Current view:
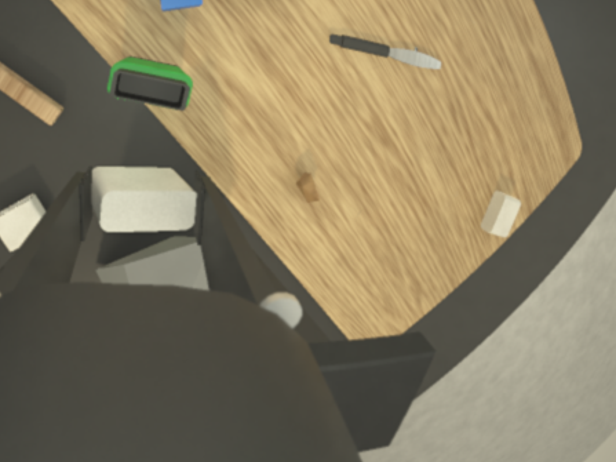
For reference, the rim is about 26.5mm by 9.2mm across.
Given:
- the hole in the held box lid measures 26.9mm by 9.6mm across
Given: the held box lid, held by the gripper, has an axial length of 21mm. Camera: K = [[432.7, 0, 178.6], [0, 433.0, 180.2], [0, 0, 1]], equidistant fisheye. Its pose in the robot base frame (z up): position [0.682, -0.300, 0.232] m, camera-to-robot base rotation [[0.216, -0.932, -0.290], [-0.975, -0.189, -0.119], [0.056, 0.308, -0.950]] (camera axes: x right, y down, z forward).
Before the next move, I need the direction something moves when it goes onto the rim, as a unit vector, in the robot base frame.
[0.00, 0.00, -1.00]

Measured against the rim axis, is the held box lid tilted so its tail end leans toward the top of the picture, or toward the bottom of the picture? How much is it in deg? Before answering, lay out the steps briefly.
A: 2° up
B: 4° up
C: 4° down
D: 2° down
Leading end at (132, 185)
20 mm back along its center line: (149, 209)
If it were straight, that would be at (129, 206)
The difference has a component of 4.5 px toward the bottom of the picture
At about 3.07 px/mm, that's 4.5 / 3.07 = 1.5 mm
Its tail end leans asin(1.5 / 20) = 4° that way, so its leading end points toward the top of the picture
=> C

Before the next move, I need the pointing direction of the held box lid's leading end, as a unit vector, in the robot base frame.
[0.01, 0.30, -0.95]

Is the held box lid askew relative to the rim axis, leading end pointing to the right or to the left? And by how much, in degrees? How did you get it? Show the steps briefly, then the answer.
Leading end at (132, 185)
20 mm back along its center line: (149, 209)
If it were straight, that would be at (129, 206)
The difference has a component of 19.4 px to the right
At about 3.29 px/mm, that's 19.4 / 3.29 = 5.9 mm
Its tail end leans asin(5.9 / 20) = 17° that way, so its leading end points to the left
=> 17° left

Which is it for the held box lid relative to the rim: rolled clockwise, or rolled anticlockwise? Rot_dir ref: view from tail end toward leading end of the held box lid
anticlockwise

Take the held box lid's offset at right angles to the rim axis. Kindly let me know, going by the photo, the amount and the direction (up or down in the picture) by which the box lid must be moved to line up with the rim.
Up, 31.9 mm

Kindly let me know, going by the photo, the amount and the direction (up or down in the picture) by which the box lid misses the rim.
Down, 31.9 mm

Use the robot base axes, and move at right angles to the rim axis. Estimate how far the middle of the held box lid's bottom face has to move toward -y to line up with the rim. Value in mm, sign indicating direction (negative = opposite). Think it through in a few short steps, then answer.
Move to the right ≈ 6.4 mm, along [0.22, -0.98, 0.00]
Move toward the bottom of the picture ≈ -31.9 mm, along [-0.98, -0.22, 0.00]
y: 6.4 × -0.98 + -31.9 × -0.22 = 0.7 mm
=> -0.7

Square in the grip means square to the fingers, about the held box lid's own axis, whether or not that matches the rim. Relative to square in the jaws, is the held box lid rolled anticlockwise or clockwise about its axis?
clockwise

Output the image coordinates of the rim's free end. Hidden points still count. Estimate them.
(149, 90)

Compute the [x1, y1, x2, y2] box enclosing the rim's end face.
[108, 70, 190, 111]

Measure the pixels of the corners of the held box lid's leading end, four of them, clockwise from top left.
(90, 166), (176, 168), (171, 202), (87, 203)

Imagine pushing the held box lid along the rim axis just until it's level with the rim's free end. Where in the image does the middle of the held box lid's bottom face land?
(133, 181)
